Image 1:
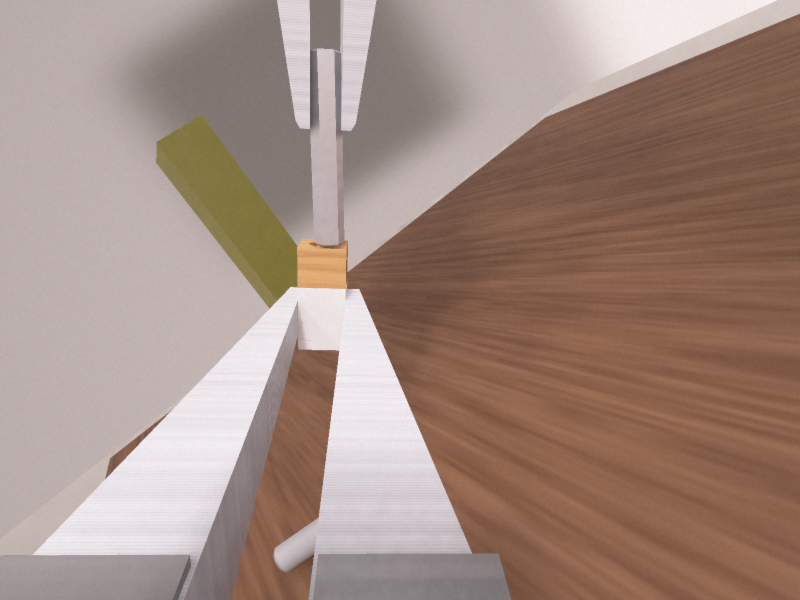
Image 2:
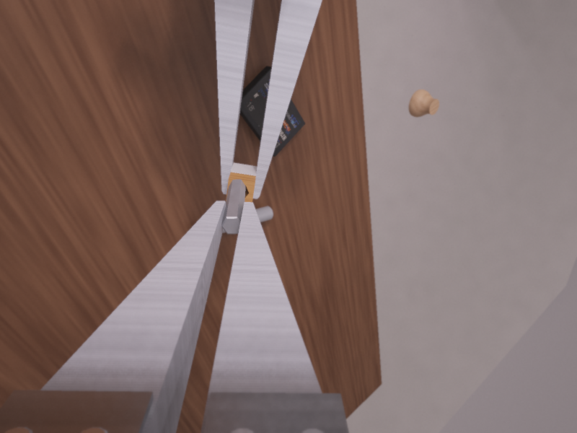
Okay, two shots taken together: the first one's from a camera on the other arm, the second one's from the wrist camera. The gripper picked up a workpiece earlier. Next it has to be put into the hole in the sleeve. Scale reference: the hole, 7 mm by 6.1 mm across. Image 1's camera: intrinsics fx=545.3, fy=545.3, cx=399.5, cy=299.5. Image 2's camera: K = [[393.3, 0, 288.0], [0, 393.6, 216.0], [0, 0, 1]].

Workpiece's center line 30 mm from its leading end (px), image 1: (325, 99)
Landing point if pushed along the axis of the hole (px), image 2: (237, 185)
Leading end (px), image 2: (237, 186)
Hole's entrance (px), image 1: (323, 244)
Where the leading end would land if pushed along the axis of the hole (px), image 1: (329, 246)
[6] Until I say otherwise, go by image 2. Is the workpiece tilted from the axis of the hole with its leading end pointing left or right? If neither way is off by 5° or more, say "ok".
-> ok
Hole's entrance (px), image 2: (240, 191)
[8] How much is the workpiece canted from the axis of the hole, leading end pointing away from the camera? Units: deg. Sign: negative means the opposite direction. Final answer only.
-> 1
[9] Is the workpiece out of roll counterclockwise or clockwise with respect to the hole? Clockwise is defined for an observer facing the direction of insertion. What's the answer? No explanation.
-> Counterclockwise
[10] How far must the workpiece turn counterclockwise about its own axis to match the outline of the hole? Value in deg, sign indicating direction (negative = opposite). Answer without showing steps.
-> -10
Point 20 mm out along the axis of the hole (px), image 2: (236, 210)
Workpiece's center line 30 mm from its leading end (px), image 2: (233, 214)
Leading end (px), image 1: (329, 243)
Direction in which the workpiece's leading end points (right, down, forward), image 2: [-0.08, -0.38, 0.92]
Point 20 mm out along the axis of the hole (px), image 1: (323, 152)
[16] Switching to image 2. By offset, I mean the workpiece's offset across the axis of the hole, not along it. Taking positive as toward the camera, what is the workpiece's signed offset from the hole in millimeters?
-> +2.3 mm
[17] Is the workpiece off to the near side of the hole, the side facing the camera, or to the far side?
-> near
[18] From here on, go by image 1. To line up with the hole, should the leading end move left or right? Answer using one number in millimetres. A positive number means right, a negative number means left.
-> -1.3
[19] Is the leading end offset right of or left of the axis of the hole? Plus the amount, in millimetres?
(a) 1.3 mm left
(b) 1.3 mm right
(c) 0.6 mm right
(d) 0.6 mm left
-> b
